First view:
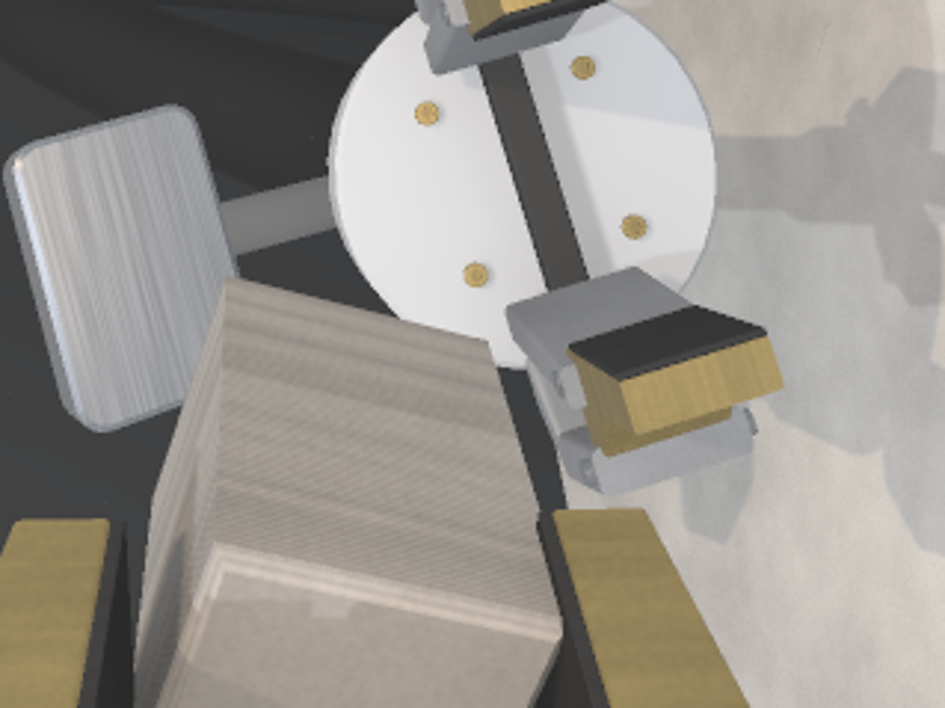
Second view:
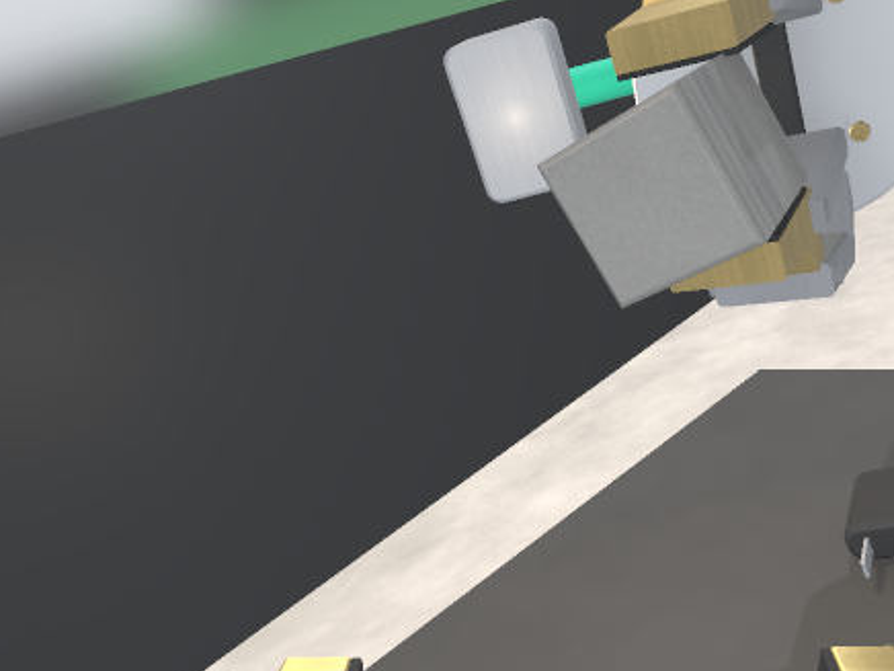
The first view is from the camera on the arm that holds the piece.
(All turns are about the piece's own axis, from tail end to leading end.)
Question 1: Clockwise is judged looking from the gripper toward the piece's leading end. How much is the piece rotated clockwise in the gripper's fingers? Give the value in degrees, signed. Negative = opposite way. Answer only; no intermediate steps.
+17
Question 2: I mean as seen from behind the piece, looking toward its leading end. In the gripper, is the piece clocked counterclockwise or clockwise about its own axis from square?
clockwise
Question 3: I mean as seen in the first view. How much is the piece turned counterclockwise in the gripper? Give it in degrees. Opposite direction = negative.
-17
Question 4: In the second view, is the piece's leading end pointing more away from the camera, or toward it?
toward
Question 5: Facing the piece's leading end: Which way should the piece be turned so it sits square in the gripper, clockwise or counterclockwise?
clockwise
